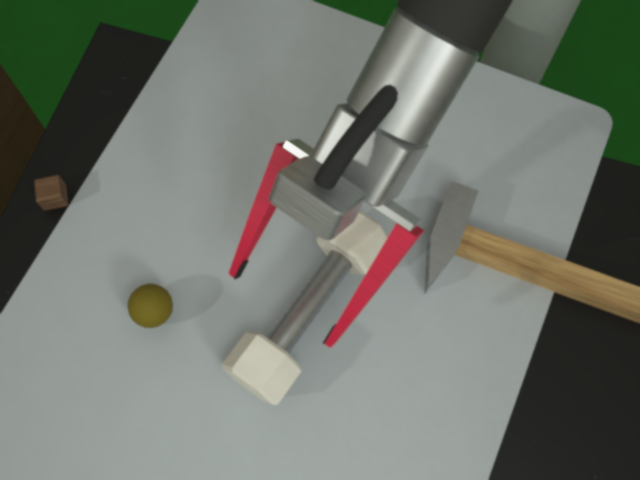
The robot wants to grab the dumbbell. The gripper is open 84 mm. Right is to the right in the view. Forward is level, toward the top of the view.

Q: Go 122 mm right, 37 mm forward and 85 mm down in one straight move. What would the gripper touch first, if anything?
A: The dumbbell
